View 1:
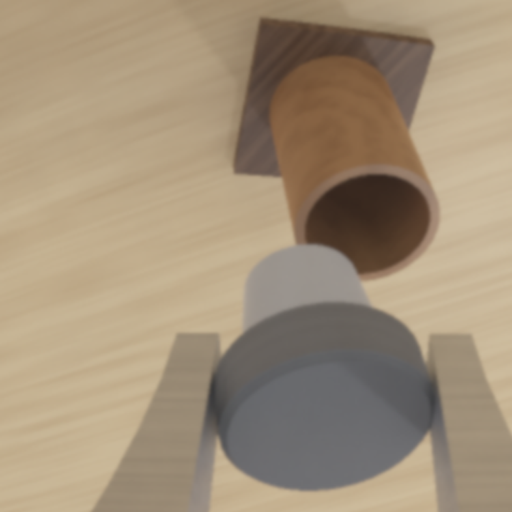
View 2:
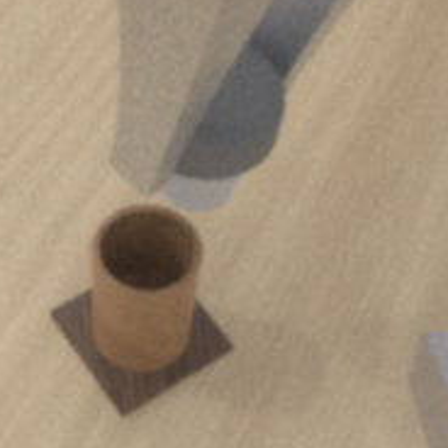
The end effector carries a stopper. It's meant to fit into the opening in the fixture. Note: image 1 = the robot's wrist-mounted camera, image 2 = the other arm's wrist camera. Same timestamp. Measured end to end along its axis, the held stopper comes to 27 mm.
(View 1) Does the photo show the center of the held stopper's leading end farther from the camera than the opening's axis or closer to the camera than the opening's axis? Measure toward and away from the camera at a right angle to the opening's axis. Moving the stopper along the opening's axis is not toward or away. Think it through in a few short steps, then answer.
View 1: leading end at (300, 289), opening at (368, 226)
View 2: leading end at (197, 178), opening at (147, 249)
Let g be the gap along the axis, d the offset away from view 1's camera, and s the offset to the right in view 1
s ≈ -12.5 mm
In view 1 it looks 5.9 mm out along the axis: 0.65 g + 0.76 d + 0.05 s = 5.9
In view 2 it looks 9.2 mm across the axis (right is positive): -0.88 d - 0.48 s = 9.2
Solving: g = 14.3 mm, d = -3.6 mm
Final answer: closer
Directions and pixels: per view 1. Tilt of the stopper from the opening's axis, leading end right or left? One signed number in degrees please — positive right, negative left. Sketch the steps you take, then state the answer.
Leading end at (300, 289)
20 mm back along its center line: (321, 391)
If it were straight, that would be at (321, 391)
The difference has a component of 0.0 px right
At about 7.57 px/mm, that's 0.0 / 7.57 = 0.0 mm
Its rear end leans asin(0.0 / 20) = 0° that way
Final answer: 0
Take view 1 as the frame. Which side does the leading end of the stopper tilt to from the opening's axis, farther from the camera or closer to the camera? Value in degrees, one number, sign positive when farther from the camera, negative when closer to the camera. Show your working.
Leading end at (300, 289)
20 mm back along its center line: (321, 391)
If it were straight, that would be at (321, 391)
The difference has a component of 0.0 px farther from the camera
At about 4.88 px/mm, that's 0.0 / 4.88 = 0.0 mm
Its rear end leans asin(0.0 / 20) = 0° that way
Final answer: 0
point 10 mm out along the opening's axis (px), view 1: (380, 266)
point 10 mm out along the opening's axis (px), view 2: (149, 223)
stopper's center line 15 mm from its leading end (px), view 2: (204, 130)
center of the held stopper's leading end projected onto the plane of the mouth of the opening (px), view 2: (191, 217)
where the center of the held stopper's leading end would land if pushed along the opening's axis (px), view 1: (288, 228)
